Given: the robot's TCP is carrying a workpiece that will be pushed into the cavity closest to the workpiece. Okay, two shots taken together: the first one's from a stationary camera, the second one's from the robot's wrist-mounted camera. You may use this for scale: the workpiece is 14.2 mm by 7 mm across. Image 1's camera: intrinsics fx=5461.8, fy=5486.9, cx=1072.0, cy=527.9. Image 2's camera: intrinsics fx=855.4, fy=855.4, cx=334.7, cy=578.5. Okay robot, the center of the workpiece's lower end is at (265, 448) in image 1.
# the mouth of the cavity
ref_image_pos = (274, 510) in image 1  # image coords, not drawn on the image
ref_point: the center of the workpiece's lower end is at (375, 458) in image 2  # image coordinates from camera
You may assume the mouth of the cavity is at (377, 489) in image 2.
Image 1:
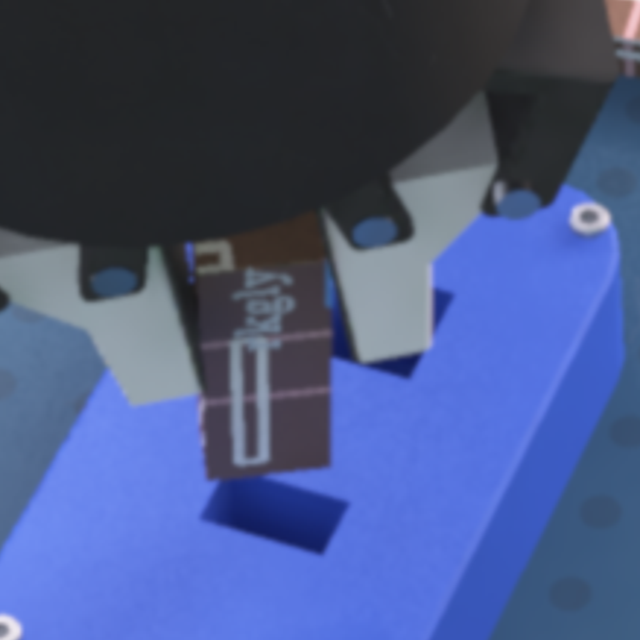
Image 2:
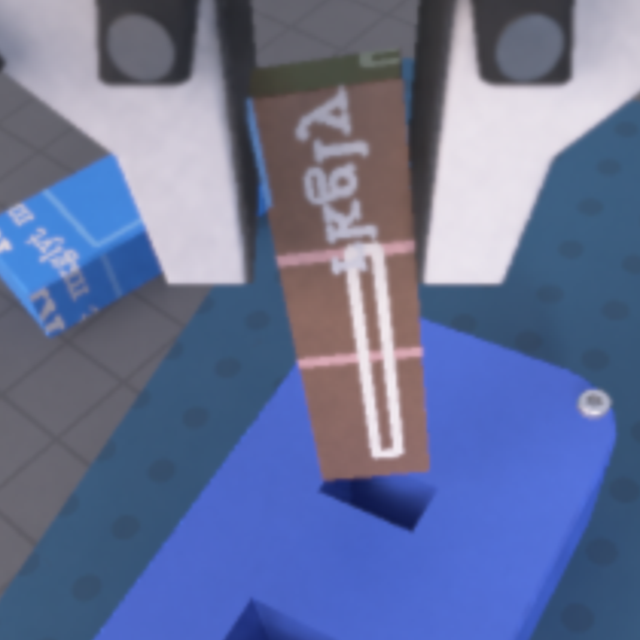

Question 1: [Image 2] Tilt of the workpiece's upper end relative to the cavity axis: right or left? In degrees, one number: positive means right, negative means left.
-2.1
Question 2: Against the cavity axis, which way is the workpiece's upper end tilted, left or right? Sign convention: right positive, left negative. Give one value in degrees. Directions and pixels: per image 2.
-2.1
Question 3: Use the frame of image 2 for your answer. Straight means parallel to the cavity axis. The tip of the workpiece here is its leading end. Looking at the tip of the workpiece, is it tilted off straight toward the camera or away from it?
Toward
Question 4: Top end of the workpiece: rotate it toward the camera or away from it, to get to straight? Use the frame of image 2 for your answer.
Toward
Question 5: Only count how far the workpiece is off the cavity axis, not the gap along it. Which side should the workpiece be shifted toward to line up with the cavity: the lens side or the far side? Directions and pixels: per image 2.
the far side
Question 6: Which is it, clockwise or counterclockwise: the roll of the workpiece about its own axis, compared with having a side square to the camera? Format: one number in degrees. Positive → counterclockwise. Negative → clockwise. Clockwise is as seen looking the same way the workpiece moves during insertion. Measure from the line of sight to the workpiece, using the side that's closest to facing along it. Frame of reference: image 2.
-4.9
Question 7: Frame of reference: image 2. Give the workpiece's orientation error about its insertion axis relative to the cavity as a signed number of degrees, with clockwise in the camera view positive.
-30.0°
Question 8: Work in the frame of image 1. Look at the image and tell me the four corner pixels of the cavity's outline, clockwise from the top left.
(227, 465), (351, 502), (322, 556), (197, 519)
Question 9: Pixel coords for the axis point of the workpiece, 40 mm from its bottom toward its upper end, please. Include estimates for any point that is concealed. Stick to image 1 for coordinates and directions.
(261, 274)
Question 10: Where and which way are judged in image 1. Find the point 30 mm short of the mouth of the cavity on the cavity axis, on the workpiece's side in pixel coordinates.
(253, 342)
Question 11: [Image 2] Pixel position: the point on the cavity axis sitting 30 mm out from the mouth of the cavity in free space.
(365, 344)
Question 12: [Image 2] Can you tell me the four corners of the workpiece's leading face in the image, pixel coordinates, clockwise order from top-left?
(324, 444), (427, 435), (430, 471), (322, 480)
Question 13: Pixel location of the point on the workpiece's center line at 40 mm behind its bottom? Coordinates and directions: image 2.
(335, 157)
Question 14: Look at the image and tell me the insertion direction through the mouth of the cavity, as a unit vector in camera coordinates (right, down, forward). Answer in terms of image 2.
[0.09, 0.46, 0.88]
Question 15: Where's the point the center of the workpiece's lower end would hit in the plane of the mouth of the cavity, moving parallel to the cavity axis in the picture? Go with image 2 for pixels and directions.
(379, 497)
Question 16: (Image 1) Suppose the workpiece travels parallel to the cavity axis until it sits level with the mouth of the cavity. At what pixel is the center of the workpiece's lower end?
(271, 501)
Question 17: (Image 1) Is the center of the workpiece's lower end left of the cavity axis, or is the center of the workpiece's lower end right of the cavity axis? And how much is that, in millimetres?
left, 0.2 mm
